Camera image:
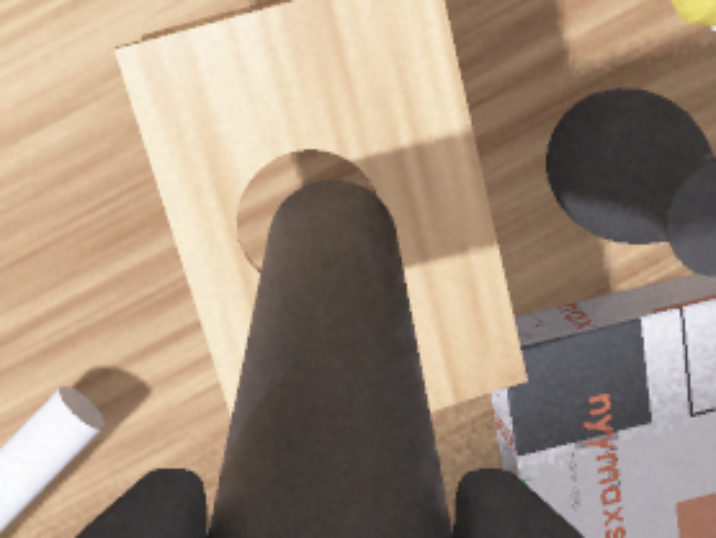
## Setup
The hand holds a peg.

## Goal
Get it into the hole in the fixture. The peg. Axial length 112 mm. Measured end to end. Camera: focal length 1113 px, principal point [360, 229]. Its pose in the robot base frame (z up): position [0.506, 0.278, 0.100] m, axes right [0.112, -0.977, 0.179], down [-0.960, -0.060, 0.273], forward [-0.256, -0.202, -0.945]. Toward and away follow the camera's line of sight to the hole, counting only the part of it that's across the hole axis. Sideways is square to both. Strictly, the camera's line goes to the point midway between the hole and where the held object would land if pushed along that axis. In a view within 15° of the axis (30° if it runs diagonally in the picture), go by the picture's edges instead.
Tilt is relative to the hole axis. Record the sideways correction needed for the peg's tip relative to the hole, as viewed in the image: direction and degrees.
Left, 8°
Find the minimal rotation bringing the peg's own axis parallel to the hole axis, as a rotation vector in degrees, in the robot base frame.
[9, 1, 0]
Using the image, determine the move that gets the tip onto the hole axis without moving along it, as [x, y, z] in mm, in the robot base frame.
[1.0, 2.8, 0.0]
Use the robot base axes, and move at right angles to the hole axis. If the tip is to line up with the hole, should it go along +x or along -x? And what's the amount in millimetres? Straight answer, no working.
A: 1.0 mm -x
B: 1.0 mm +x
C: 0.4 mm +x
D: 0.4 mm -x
B
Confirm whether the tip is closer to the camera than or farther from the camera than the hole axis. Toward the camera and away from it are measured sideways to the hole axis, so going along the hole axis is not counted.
farther
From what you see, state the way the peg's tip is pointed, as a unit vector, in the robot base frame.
[0.02, -0.16, -0.99]
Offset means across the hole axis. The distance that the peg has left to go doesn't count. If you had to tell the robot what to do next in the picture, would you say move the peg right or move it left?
I'd say move it left.
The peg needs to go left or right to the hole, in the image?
Left
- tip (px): [332, 242]
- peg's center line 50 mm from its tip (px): [331, 365]
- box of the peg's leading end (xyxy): [268, 180, 397, 302]
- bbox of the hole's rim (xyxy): [236, 150, 380, 289]
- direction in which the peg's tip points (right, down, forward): [-0.02, -0.28, 0.96]
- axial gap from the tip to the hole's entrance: 8.8 mm
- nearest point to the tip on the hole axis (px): [316, 235]
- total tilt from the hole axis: 9°
